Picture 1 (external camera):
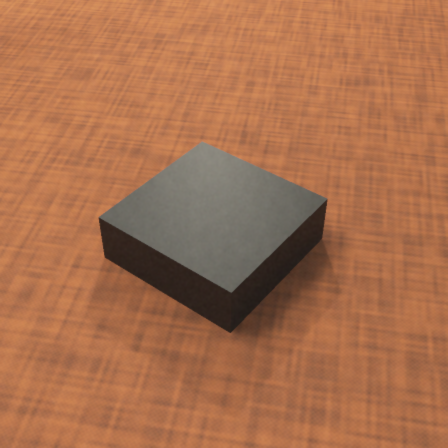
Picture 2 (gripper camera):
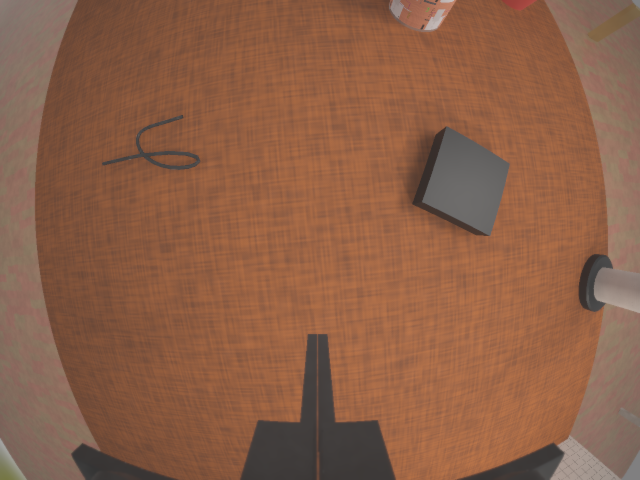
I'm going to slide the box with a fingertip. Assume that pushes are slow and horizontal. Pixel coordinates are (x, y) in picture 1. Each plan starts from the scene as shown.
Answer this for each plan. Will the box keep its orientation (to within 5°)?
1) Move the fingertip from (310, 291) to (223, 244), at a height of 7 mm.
Yes.
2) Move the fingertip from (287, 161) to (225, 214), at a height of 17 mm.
Yes.
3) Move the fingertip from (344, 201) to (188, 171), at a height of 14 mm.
No.
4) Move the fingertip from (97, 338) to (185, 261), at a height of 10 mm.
Yes.
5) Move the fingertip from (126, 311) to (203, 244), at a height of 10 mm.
Yes.
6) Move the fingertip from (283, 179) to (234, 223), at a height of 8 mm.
Yes.
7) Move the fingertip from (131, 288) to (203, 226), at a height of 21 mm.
Yes.
